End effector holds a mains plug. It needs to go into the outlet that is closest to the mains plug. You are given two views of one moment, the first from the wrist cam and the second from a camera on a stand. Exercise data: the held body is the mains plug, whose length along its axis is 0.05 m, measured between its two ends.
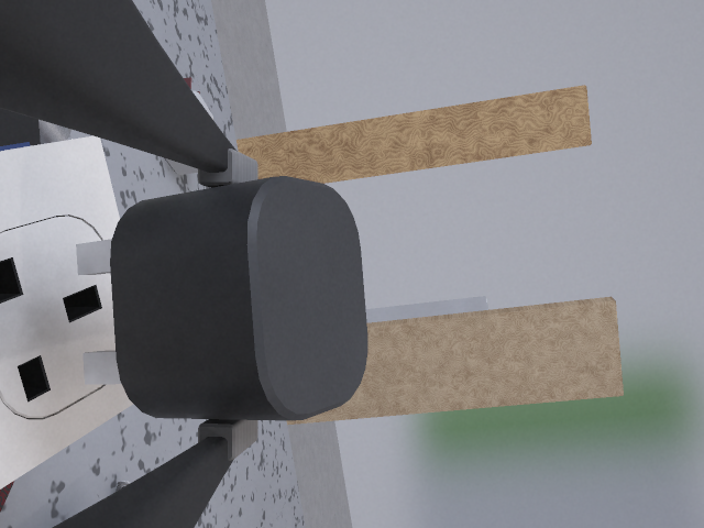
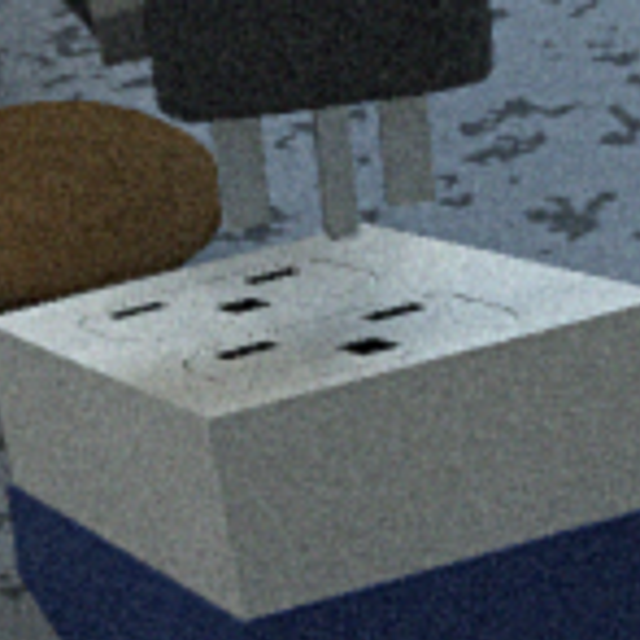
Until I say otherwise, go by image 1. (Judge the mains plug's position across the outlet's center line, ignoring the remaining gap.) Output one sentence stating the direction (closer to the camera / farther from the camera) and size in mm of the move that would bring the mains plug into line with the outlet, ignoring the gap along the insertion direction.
Move it 4 mm closer to the camera.

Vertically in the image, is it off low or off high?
High

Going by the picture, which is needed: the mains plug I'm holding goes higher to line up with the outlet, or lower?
lower

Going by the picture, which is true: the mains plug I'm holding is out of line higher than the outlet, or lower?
higher

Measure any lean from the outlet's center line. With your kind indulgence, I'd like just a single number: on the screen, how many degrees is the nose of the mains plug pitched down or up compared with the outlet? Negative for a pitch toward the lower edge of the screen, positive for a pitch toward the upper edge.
-3.6°

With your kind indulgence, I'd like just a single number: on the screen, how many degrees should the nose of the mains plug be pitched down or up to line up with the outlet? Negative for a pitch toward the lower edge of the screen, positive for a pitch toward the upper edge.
+3.6°

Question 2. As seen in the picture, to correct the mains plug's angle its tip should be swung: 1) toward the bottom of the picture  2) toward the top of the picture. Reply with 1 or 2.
2

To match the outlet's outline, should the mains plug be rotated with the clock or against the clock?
against

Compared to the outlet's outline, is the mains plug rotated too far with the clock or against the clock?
with
